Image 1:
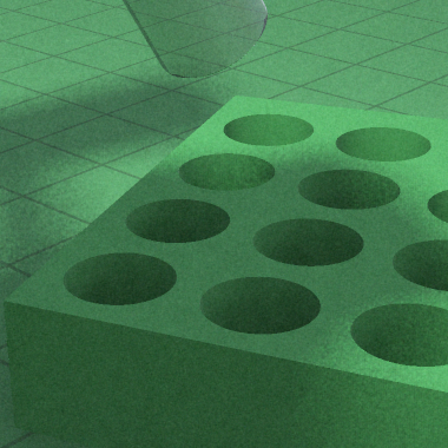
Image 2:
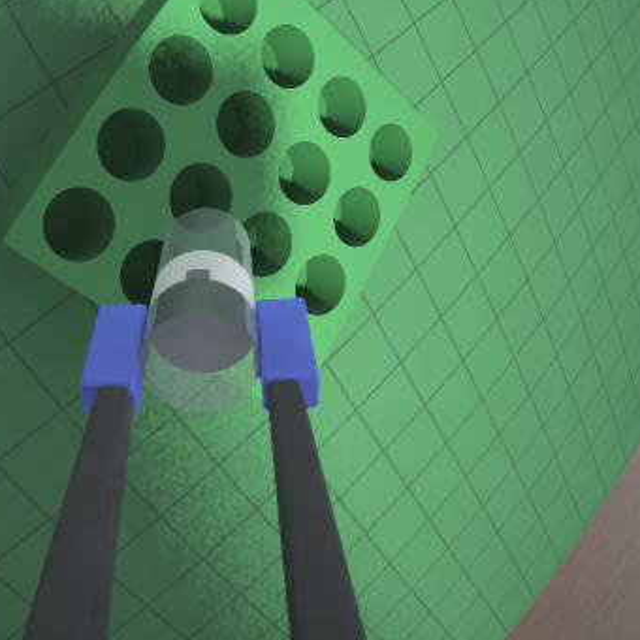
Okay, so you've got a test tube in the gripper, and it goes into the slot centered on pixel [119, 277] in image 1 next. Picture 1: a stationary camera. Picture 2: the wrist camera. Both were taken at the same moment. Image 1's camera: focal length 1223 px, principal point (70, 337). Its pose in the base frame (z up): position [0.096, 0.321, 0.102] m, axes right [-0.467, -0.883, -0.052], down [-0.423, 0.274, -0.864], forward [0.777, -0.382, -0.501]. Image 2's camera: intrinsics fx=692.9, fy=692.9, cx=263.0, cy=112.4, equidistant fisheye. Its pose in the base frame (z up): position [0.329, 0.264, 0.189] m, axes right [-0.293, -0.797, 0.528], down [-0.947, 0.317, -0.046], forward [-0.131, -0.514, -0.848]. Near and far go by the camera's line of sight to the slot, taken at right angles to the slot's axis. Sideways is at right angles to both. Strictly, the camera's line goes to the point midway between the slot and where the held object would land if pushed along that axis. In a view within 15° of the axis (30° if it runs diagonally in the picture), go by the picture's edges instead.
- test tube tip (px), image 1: (214, 38)
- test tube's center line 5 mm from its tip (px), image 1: (203, 18)
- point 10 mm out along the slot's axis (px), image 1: (118, 232)
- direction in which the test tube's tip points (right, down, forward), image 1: [0.47, 0.55, 0.69]
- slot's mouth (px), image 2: (79, 224)
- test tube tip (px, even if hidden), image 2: (207, 246)
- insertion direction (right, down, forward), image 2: [-0.53, 0.05, 0.85]
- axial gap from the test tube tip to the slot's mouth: 47 mm
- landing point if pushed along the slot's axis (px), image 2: (136, 227)
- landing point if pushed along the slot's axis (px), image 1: (212, 271)

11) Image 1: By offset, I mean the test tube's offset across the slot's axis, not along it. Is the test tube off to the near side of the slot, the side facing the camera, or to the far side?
far

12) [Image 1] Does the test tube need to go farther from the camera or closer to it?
Closer to the camera, by 2 mm.

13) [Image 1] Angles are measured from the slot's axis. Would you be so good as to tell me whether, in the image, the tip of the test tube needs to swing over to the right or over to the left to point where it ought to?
It needs to swing 24.1° over to the left.

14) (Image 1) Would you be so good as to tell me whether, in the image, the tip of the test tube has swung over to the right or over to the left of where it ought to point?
It has swung 24.1° over to the right.

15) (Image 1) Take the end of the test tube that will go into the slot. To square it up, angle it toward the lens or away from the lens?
Toward the lens

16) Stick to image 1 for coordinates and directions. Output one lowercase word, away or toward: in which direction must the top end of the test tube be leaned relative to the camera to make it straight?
away
